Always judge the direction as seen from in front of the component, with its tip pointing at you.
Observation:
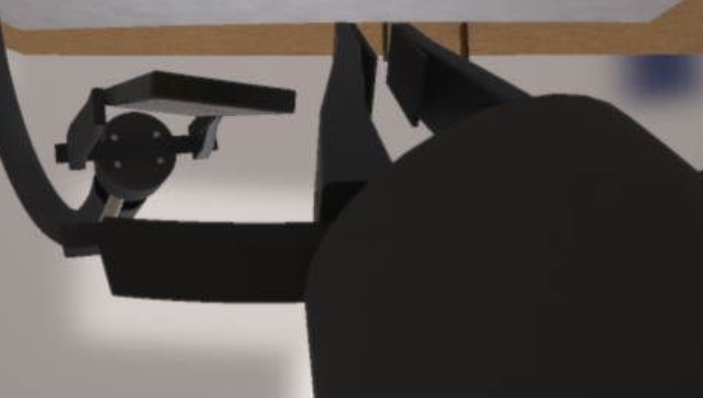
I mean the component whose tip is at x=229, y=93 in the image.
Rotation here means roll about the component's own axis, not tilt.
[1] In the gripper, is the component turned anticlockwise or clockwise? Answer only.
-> clockwise
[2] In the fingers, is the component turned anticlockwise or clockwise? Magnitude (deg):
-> 10 degrees clockwise
